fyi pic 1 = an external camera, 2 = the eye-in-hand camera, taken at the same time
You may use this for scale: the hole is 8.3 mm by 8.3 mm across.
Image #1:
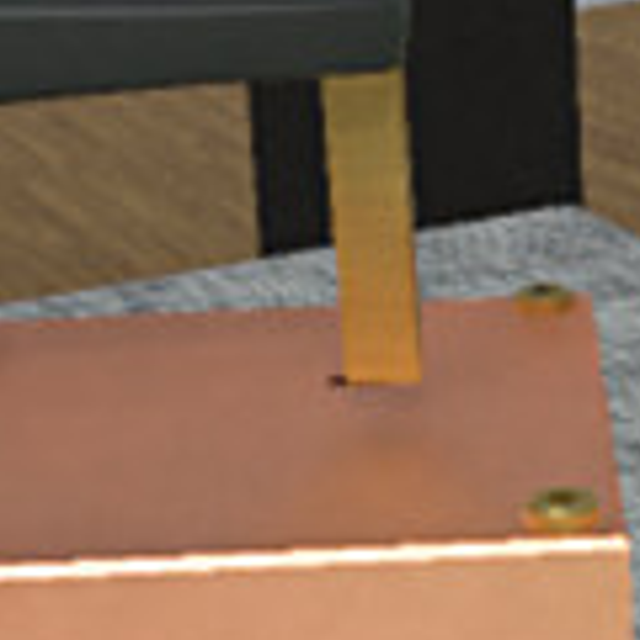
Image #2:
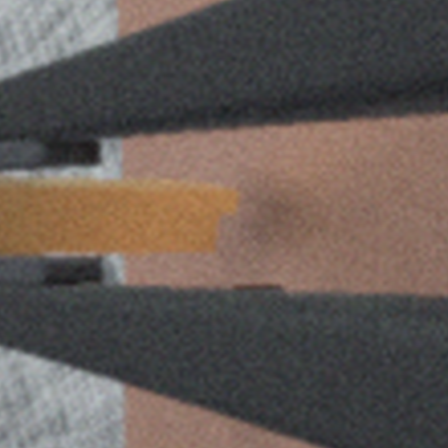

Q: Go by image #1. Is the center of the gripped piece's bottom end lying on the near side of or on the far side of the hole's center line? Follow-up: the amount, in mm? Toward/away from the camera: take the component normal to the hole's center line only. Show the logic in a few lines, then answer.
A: Image #1: tip at [390, 371], hole at [369, 372]
Image #2: tip at [212, 218], hole at [256, 322]
Let g be the gap along the axis, d the offset away from image #1's camera, and s the offset to the right in image #1
s ≈ 2.1 mm
In image #1 it looks 0.0 mm out along the axis: 0.95 g + 0.32 d = 0.0
In image #2 it looks -11.8 mm across the axis (down is positive): 1.0 d - 0.03 s = -11.8
Solving: g = 4.0 mm, d = -11.7 mm
Answer: 11.7 mm to the near side

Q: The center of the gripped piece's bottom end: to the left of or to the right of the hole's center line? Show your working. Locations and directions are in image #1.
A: Tip at [390, 371], hole at [369, 372]
Gap along the axis ≈ 4.0 mm
Pushed straight in, it lands at [393, 408]
Its miss has a component of 21.3 px right
Scale that way ≈ 9.89 px/mm
Offset = 21.3 / 9.89 = 2.2 mm
Answer: Right
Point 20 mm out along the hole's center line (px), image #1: [357, 187]
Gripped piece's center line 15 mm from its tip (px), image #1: [379, 226]
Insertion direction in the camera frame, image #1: [0.04, 0.96, 0.27]
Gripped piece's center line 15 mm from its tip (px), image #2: [108, 217]
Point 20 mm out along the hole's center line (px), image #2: [117, 331]
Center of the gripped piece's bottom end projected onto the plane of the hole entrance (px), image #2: [238, 217]
